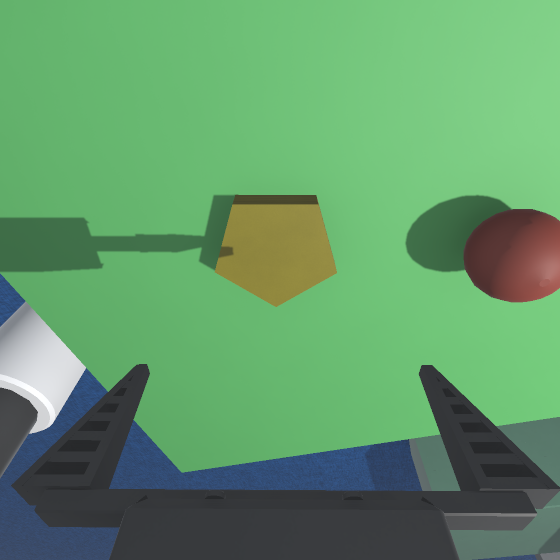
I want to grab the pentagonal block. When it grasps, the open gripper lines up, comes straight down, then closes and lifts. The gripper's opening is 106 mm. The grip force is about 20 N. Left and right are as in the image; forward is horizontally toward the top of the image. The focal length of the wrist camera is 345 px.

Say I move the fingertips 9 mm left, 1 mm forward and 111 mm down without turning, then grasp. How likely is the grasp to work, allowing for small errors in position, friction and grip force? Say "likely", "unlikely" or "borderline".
likely
